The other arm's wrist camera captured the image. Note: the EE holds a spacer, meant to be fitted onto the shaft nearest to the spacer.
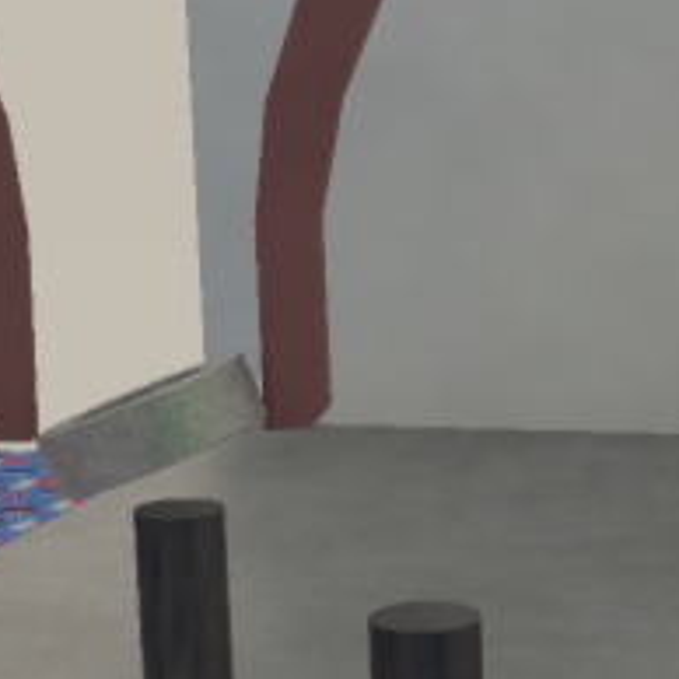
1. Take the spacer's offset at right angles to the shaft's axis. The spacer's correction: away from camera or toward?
Toward the camera.
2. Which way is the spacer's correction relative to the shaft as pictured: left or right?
Right
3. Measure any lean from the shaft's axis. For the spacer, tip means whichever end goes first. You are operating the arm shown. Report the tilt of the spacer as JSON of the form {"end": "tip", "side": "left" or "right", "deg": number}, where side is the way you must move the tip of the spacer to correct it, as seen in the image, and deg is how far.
{"end": "tip", "side": "left", "deg": 19}
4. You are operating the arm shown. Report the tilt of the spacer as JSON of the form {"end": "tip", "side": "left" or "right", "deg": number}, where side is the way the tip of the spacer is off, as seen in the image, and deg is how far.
{"end": "tip", "side": "right", "deg": 19}
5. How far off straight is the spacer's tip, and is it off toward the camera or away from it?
6°, toward the camera
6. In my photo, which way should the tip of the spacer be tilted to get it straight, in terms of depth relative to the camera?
Away from the camera
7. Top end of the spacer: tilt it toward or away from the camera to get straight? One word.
toward
